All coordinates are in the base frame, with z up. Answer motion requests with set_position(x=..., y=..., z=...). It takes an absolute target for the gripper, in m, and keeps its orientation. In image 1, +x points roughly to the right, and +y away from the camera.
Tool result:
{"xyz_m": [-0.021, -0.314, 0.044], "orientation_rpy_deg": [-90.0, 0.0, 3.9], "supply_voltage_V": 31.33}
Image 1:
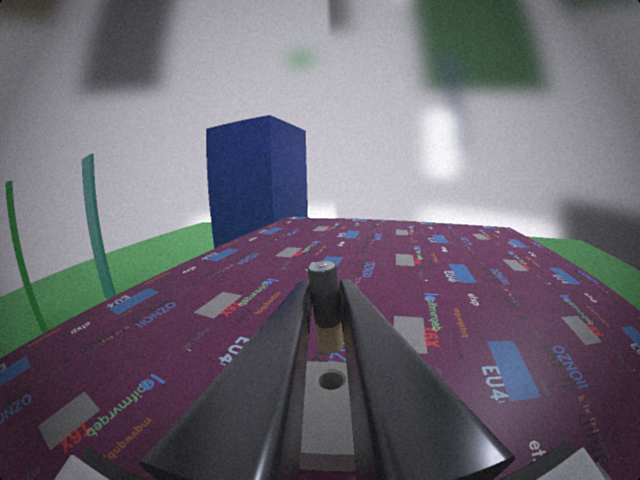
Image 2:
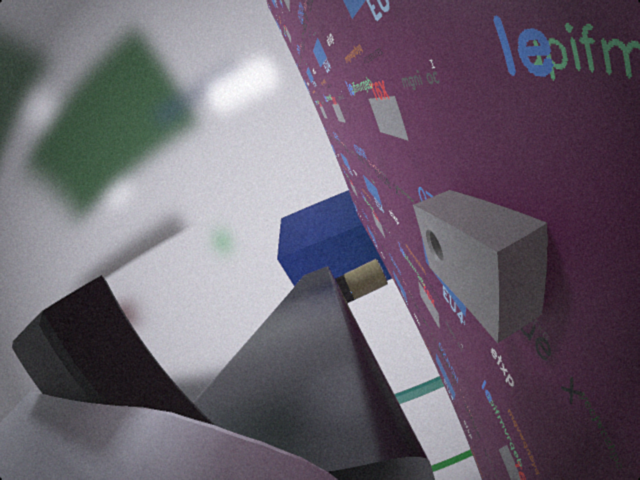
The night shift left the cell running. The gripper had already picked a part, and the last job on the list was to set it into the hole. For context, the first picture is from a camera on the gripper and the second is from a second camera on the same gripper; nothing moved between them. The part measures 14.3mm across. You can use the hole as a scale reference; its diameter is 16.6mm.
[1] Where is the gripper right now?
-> [-0.021, -0.314, 0.044]
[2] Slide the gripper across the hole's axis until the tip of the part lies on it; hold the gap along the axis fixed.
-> set_position(x=-0.021, y=-0.312, z=0.044)
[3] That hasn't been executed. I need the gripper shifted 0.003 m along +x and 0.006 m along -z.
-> set_position(x=-0.018, y=-0.314, z=0.038)
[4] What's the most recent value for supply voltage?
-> 31.33 V
